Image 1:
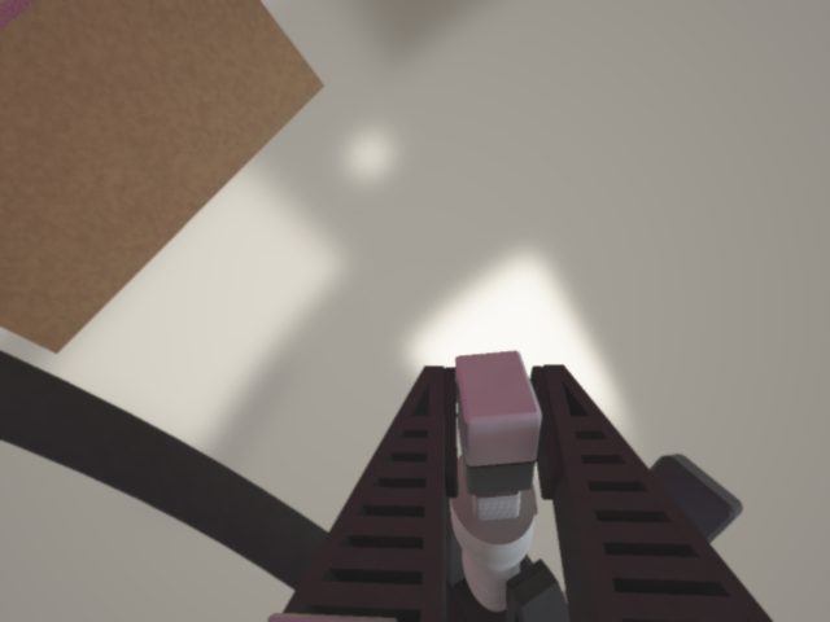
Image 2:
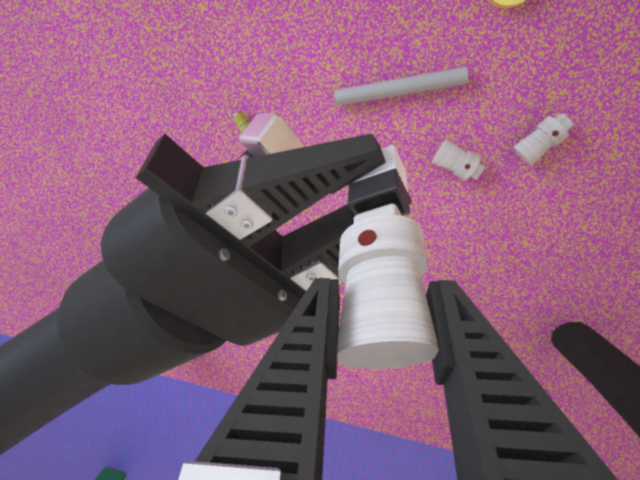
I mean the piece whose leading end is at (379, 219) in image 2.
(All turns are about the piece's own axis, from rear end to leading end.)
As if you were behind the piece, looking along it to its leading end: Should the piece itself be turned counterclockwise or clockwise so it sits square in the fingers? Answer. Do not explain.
clockwise
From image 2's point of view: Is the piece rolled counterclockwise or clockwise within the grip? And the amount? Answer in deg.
25° counterclockwise
